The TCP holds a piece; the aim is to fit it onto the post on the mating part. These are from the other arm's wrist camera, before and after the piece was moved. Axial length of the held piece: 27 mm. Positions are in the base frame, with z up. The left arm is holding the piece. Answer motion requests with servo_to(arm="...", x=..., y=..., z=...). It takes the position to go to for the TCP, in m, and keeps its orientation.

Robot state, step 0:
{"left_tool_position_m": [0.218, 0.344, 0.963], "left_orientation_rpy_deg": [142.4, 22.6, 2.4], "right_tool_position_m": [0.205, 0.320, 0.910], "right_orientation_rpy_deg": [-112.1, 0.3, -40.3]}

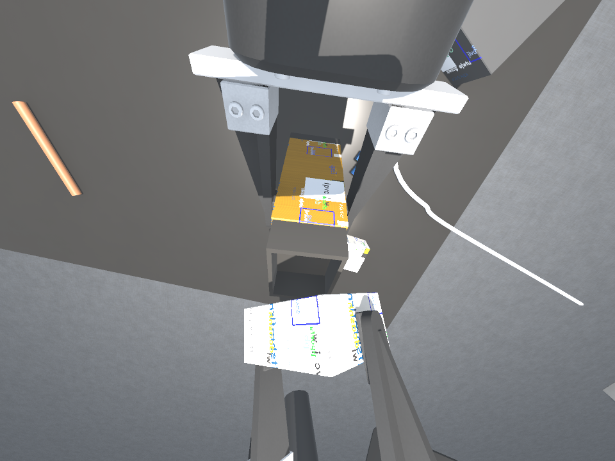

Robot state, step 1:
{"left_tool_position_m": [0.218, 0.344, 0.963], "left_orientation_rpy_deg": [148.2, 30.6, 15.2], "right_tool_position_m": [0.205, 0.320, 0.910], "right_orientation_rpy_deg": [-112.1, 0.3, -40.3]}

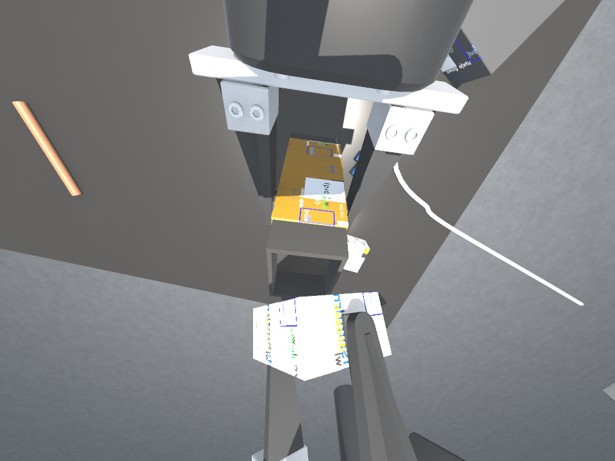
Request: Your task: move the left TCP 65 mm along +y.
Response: servo_to(arm="left", x=0.218, y=0.409, z=0.963)
